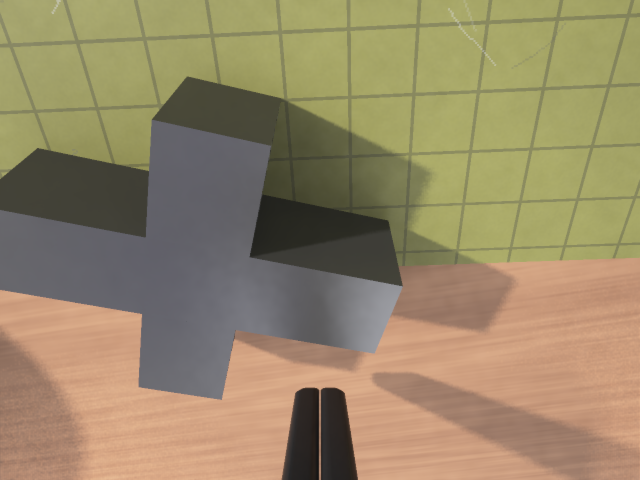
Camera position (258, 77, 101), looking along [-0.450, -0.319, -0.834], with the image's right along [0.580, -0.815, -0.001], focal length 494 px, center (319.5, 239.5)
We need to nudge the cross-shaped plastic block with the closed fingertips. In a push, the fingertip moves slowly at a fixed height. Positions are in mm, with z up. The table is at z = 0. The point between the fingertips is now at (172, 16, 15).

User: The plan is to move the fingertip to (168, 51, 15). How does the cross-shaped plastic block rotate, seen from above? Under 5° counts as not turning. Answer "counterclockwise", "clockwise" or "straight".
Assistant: clockwise

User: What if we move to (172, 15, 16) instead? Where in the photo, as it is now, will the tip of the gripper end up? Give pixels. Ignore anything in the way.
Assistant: (323, 397)
